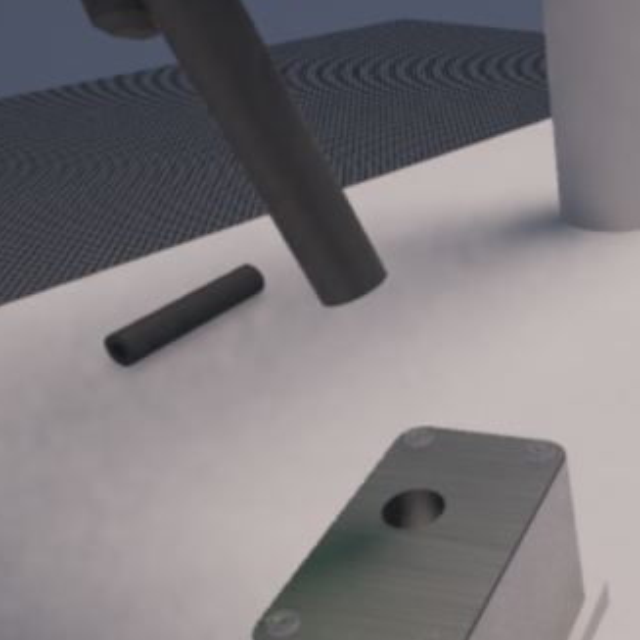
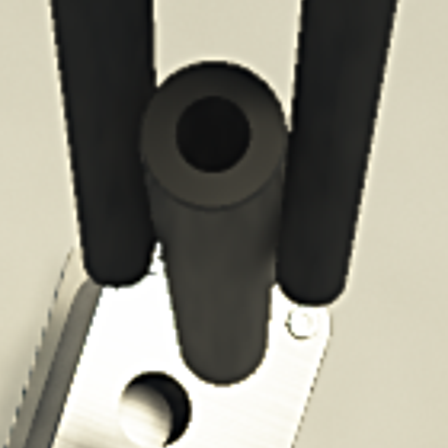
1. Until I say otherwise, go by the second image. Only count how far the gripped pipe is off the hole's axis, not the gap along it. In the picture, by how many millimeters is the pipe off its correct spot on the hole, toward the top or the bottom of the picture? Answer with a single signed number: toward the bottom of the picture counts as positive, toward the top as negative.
-3.5 mm

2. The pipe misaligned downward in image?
No

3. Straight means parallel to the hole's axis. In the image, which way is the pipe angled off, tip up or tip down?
Tip down

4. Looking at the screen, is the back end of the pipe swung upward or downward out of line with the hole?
upward

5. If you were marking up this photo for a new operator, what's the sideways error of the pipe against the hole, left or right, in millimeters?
Left, 0.8 mm

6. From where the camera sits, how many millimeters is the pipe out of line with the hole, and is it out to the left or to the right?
0.8 mm, to the left

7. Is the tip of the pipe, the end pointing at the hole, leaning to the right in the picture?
Yes

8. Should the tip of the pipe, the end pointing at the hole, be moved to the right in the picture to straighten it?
No
